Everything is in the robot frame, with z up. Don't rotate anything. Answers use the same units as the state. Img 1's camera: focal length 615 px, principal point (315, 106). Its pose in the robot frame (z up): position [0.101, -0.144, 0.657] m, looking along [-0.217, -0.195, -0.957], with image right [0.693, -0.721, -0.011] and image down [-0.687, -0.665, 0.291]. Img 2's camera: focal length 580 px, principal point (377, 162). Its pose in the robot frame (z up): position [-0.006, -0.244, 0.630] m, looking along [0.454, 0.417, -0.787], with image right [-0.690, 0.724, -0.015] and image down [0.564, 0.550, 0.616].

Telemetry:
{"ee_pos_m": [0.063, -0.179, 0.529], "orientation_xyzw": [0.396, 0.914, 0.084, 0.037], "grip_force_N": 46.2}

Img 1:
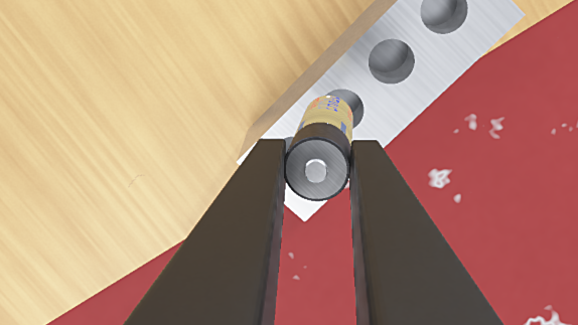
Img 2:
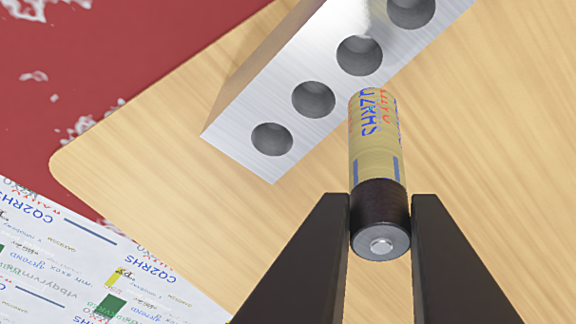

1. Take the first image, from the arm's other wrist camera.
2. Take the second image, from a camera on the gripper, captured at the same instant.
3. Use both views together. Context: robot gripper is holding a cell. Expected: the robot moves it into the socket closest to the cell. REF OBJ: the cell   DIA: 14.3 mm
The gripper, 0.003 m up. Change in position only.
[0.000, 0.000, 0.003]

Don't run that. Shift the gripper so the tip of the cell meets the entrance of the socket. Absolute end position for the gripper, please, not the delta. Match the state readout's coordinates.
[0.063, -0.185, 0.506]
